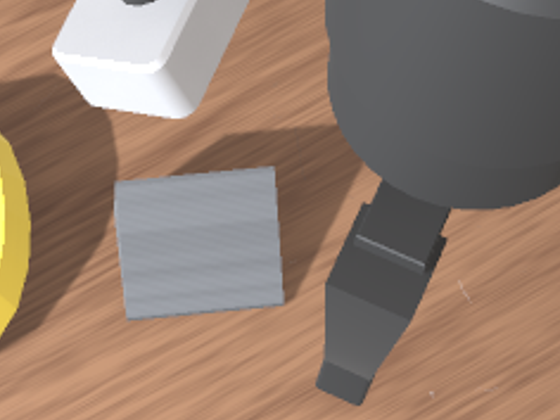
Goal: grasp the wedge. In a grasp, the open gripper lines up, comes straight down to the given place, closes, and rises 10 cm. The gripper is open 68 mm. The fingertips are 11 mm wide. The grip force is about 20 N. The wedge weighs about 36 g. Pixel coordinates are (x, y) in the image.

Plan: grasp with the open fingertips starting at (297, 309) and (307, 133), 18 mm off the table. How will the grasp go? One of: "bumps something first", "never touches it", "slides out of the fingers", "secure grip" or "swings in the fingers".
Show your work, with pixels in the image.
Way in: clear.
Between the pads: nothing. They close 3 mm to the side of it.
Answer: never touches it
